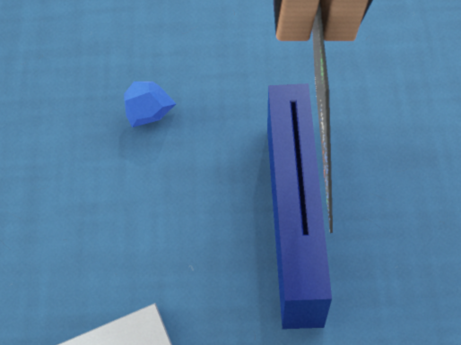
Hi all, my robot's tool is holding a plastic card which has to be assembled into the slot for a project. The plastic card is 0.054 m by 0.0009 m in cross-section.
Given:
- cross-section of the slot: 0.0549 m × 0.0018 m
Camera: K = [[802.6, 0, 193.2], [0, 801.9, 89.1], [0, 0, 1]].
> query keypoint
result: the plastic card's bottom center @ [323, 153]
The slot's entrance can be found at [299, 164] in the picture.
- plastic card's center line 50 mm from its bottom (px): [319, 71]
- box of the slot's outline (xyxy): [291, 102, 308, 232]
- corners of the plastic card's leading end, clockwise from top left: [315, 85], [318, 85], [332, 229], [329, 229]
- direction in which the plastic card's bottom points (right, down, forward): [0.16, 0.51, 0.85]
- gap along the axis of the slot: 38.4 mm
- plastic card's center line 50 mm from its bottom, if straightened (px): [336, 69]
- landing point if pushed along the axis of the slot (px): [315, 201]
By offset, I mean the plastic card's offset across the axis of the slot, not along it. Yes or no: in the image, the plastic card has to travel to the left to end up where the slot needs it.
Yes
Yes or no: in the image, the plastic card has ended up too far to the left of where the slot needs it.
No
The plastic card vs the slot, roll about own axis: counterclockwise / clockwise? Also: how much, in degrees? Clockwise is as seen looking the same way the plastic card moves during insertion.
clockwise, 1 deg
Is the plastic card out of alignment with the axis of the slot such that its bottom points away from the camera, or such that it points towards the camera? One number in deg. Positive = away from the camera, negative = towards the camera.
1
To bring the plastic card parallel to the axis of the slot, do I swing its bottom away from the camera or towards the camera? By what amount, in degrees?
towards, 1 deg
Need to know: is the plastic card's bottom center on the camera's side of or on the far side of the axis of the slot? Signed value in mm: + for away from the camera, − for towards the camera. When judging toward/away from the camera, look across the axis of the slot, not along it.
-13.9
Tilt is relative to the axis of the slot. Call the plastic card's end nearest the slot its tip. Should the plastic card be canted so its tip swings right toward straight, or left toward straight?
Left
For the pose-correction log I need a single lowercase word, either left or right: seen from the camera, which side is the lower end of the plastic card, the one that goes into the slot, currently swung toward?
right
